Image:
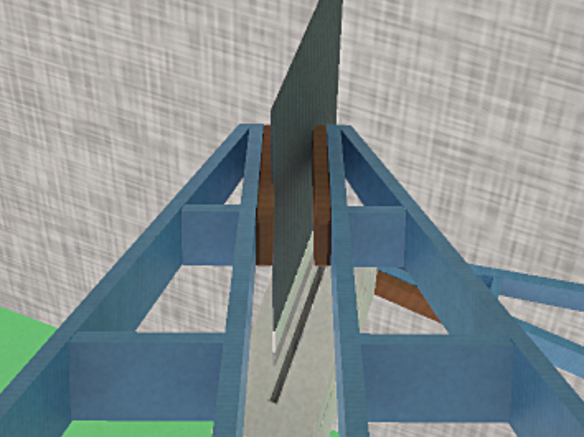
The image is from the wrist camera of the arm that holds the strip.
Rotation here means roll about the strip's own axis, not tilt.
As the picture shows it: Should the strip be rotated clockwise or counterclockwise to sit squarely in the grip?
counterclockwise
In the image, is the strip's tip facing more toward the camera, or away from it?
away
